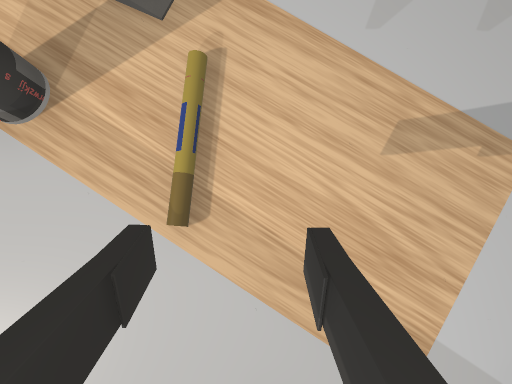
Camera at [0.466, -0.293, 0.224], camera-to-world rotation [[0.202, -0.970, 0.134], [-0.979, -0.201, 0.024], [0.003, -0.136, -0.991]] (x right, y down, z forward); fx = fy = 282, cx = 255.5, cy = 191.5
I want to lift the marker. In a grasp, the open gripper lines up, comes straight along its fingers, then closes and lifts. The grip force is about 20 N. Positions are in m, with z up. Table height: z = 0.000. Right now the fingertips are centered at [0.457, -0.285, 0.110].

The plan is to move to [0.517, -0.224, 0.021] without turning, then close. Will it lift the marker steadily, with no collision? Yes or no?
No

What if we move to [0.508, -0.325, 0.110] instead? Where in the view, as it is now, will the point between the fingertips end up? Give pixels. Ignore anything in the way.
[350, 148]

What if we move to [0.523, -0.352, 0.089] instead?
[394, 141]

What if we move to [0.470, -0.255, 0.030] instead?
[201, 214]

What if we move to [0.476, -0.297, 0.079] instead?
[266, 212]

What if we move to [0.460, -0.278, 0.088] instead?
[220, 236]

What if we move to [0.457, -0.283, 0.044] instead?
[236, 241]

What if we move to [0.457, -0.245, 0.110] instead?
[133, 228]

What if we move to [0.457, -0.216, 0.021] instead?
[146, 221]
